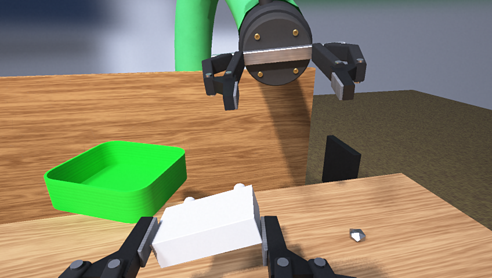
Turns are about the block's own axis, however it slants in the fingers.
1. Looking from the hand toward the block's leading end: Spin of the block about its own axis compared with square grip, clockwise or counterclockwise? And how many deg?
16.6° counterclockwise
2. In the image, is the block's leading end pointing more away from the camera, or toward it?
away
